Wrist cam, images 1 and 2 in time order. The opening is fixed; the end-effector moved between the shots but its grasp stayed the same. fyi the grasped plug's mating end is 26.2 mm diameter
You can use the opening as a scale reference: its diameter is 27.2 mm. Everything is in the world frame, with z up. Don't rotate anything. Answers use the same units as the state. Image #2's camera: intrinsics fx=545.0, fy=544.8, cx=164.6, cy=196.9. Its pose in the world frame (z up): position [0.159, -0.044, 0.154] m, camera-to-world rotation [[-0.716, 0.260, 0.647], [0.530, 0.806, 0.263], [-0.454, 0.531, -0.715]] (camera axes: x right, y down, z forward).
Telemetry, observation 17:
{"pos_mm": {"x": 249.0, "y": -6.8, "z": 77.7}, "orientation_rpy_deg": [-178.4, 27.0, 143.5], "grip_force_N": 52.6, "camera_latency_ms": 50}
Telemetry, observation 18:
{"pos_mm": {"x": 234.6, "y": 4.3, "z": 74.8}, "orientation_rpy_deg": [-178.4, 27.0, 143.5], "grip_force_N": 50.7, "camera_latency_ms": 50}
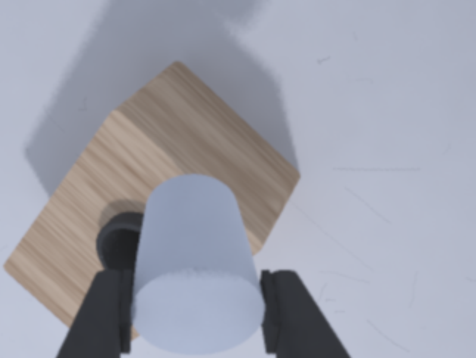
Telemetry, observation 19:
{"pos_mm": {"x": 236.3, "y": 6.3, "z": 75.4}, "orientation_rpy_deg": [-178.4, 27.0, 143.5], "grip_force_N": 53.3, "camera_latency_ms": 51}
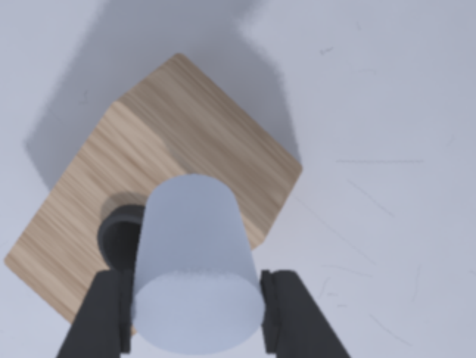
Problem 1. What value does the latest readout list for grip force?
53.3 N
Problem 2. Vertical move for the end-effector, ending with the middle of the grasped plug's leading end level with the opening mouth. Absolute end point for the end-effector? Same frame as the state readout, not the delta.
{"x": 236.3, "y": 6.3, "z": 67.2}
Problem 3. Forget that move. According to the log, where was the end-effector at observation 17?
{"x": 249.0, "y": -6.8, "z": 77.7}
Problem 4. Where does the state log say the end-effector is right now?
{"x": 236.3, "y": 6.3, "z": 75.4}
